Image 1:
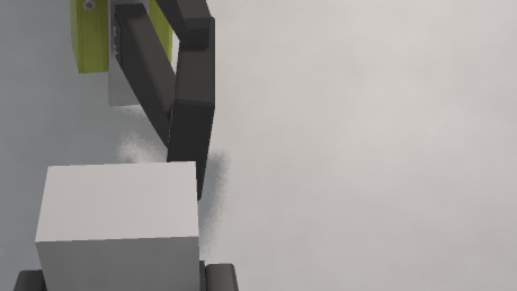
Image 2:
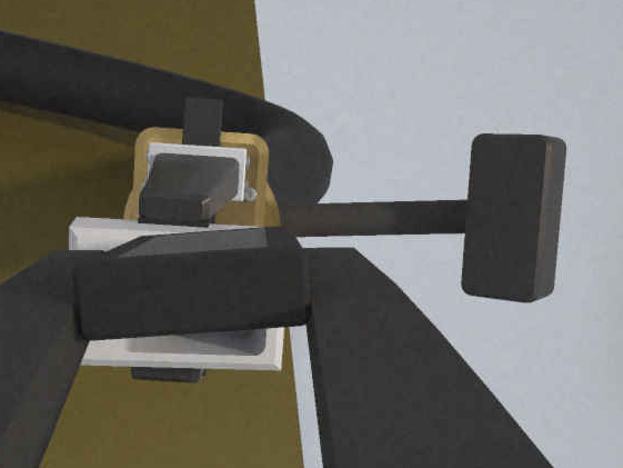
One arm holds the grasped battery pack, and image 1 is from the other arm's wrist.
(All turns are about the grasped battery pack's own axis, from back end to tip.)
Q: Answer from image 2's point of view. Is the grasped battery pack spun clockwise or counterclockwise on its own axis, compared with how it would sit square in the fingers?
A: Counterclockwise
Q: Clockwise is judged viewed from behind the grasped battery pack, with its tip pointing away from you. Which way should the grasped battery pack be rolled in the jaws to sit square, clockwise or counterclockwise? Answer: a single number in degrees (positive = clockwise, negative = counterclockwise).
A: 3
